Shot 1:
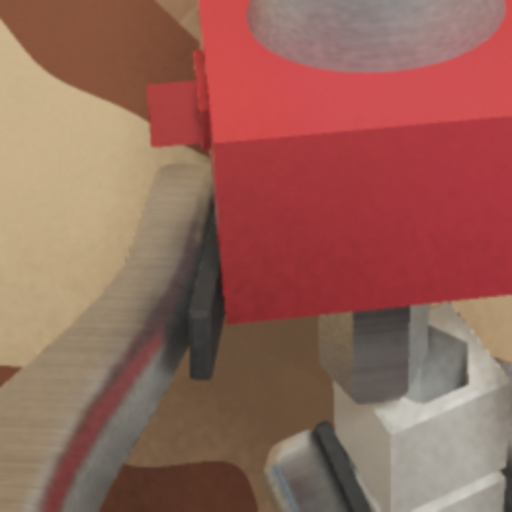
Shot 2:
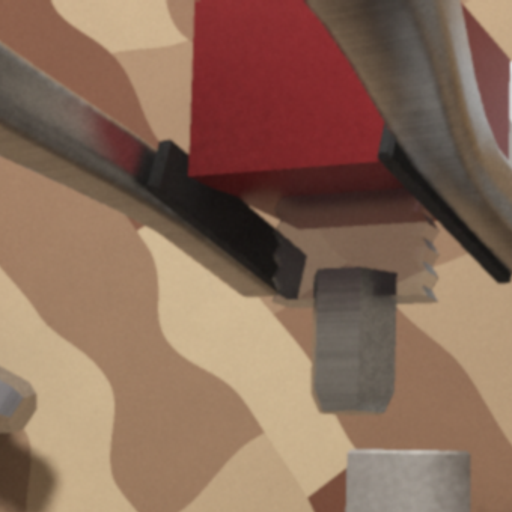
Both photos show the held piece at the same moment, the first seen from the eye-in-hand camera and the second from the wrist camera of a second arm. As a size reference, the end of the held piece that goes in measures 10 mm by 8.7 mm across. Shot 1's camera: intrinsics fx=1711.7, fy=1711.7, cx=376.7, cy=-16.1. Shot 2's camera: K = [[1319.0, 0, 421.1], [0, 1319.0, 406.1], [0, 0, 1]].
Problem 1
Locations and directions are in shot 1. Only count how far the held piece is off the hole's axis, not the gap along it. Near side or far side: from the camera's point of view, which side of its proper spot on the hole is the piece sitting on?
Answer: Near side

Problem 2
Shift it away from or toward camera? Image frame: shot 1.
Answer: Away

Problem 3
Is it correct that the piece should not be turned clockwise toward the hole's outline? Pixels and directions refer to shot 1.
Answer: Yes

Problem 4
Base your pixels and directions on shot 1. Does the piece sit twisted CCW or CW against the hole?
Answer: It sits twisted 20.3° CW.

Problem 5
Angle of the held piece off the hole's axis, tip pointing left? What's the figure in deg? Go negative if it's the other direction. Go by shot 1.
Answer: +0.6

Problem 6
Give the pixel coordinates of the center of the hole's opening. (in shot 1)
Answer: [421, 362]

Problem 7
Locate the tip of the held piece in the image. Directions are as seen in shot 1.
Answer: [373, 373]

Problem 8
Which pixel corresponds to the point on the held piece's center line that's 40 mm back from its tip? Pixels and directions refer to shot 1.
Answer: [376, 39]

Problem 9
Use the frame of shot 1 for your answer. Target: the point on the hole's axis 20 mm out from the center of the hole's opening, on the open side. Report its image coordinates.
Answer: [424, 214]

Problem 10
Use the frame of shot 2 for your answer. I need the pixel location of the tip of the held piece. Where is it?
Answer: [351, 413]

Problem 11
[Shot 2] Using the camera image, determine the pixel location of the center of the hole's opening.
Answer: [409, 452]

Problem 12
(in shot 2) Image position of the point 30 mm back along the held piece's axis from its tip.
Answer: [358, 145]

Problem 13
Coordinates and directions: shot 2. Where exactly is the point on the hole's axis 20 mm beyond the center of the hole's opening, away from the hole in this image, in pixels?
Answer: [411, 275]

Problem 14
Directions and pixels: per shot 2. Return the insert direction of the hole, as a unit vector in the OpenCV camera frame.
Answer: [-0.01, 1.00, -0.09]

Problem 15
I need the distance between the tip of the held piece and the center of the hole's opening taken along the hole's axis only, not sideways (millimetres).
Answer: 4 mm

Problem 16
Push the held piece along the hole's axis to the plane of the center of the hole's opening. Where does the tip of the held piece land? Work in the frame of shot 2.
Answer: [350, 451]

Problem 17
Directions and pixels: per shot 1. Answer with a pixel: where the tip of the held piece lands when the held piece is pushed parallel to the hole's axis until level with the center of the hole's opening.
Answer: [373, 403]

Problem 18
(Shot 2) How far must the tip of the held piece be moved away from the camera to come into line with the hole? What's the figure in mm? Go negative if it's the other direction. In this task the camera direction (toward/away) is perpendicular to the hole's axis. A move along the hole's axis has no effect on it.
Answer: +2

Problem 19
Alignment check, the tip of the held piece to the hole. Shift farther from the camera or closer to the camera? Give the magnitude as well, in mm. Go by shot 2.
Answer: Farther, 2 mm
